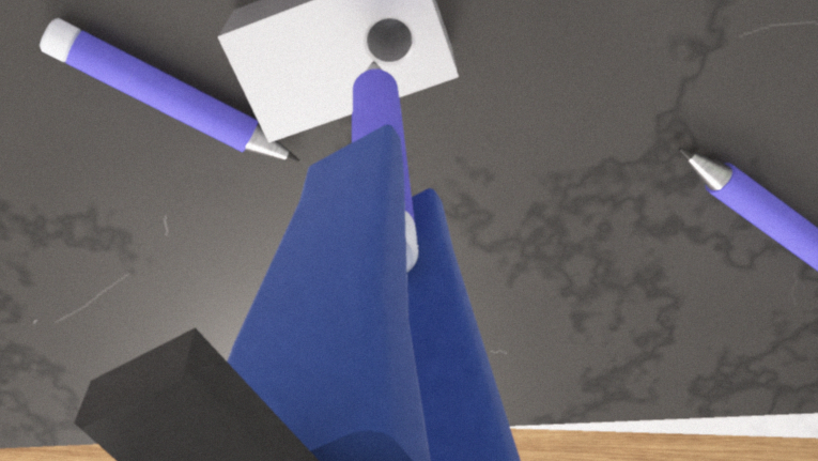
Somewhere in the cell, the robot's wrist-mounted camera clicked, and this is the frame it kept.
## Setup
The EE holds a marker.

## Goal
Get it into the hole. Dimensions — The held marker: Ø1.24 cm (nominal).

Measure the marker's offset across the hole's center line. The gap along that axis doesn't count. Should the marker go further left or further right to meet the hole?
right
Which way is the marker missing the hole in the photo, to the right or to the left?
It's missing it to the left.
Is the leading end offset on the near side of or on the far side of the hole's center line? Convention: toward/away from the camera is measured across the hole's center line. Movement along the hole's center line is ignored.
Far side
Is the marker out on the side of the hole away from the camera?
Yes
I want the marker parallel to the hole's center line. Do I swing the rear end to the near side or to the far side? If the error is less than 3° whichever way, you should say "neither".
neither
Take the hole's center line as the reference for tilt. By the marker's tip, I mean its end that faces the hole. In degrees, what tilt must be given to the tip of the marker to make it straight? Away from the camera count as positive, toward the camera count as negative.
+2°
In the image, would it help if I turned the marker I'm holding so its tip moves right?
Yes
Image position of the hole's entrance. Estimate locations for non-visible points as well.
[389, 41]
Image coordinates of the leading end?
[373, 63]
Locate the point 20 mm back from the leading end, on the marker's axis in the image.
[375, 90]
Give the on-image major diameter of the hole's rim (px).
46
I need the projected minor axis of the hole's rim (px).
44
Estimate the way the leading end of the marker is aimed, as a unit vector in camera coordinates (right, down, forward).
[0.00, -0.50, 0.86]
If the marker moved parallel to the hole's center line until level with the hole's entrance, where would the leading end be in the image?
[374, 46]
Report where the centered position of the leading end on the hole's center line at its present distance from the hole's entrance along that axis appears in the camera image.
[389, 57]
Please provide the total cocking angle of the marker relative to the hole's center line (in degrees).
3
